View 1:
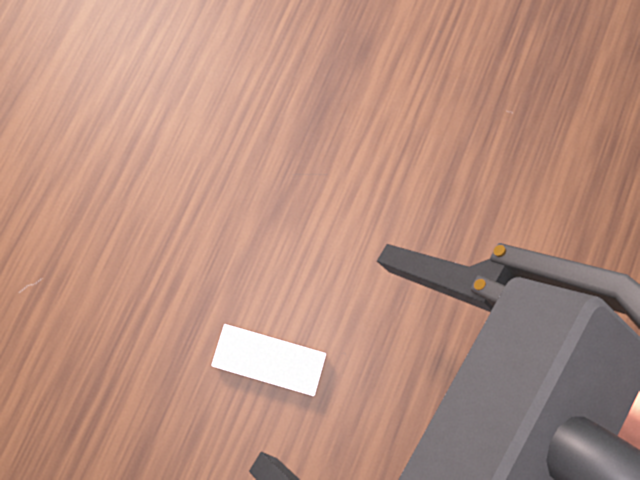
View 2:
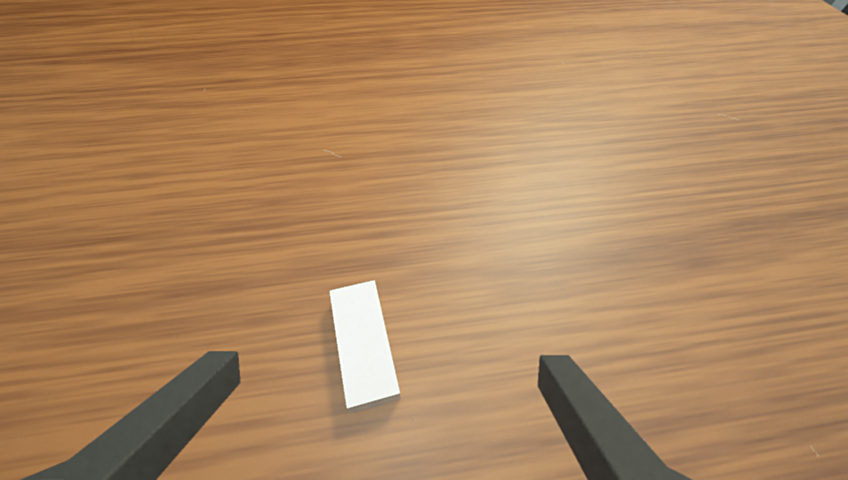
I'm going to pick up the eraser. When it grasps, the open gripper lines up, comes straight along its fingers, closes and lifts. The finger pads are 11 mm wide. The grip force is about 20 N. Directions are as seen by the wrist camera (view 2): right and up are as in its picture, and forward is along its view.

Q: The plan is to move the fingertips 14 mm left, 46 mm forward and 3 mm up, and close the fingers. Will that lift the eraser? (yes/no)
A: yes
